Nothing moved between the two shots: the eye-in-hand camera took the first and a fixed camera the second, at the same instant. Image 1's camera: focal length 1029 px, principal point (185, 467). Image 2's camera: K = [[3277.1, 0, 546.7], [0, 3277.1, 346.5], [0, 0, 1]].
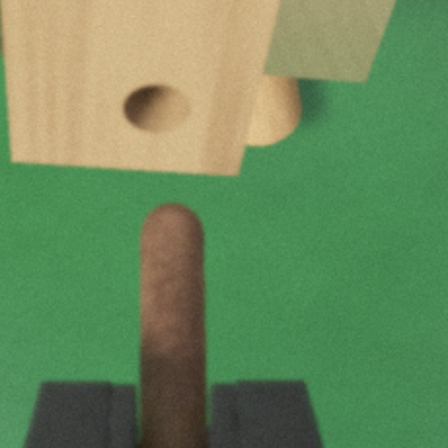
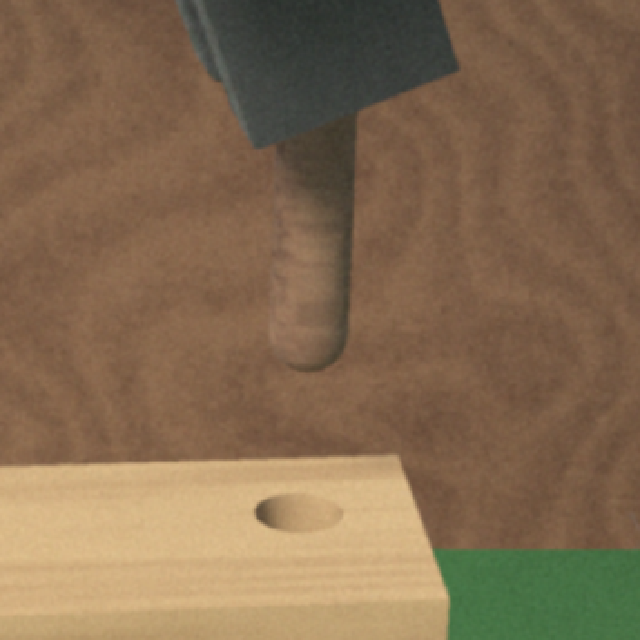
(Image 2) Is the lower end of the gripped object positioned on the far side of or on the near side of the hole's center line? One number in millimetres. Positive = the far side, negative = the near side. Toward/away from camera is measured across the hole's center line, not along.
2.0
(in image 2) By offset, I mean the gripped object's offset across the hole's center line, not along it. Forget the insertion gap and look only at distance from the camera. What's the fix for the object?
Move it toward the camera.
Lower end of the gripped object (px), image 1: (172, 209)
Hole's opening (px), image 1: (156, 109)
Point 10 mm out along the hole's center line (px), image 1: (156, 174)
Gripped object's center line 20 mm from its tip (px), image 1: (173, 356)
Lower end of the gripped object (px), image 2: (307, 368)
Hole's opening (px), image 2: (298, 512)
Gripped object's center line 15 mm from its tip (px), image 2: (313, 222)
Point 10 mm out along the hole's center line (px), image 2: (301, 419)
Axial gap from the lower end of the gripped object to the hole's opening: 14.5 mm
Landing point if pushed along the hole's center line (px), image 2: (302, 503)
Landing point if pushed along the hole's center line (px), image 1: (171, 114)
